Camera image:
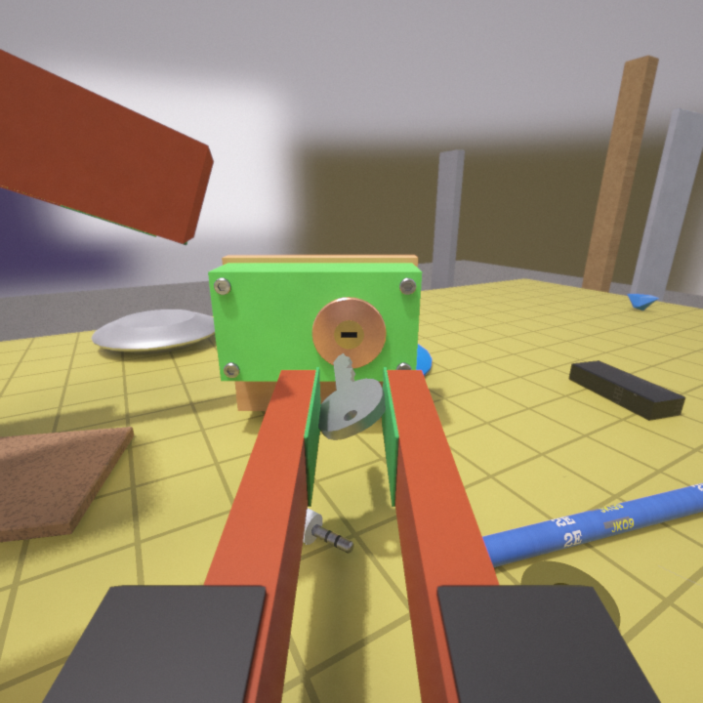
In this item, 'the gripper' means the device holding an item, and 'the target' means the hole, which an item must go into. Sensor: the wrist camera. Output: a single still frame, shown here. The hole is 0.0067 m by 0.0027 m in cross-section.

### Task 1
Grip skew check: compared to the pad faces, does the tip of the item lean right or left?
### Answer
left
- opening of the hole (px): [349, 334]
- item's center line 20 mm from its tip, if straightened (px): [341, 380]
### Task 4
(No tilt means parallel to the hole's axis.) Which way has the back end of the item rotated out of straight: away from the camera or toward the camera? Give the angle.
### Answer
Away from the camera, 4°
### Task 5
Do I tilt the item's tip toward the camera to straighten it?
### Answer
No.
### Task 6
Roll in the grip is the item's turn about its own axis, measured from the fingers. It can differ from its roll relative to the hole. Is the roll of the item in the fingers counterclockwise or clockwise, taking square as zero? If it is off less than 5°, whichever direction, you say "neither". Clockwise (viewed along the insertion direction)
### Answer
counterclockwise
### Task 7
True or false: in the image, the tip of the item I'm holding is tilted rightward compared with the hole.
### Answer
False
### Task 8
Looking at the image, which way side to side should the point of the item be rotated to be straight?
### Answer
Right
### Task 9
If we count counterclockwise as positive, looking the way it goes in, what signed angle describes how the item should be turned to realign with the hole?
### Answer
-27°
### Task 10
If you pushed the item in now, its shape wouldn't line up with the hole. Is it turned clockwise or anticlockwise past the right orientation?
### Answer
It's turned anticlockwise past it.
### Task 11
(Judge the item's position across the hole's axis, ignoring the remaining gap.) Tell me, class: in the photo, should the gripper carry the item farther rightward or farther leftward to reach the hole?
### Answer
It should carry it farther rightward.
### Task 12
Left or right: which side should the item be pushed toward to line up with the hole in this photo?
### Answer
right
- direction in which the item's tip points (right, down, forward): [-0.09, -0.40, 0.91]
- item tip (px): [342, 357]
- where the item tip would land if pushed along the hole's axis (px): [343, 334]
